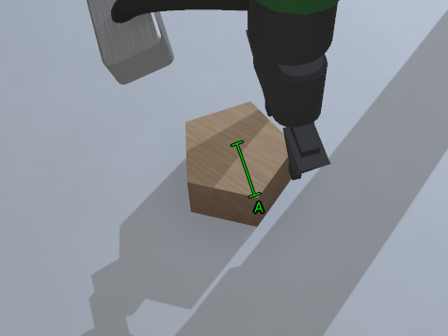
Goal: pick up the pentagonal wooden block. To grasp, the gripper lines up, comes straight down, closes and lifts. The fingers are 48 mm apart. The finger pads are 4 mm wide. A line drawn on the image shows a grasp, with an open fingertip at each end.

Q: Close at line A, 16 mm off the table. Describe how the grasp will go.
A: A finger hits the pentagonal wooden block on the way in.
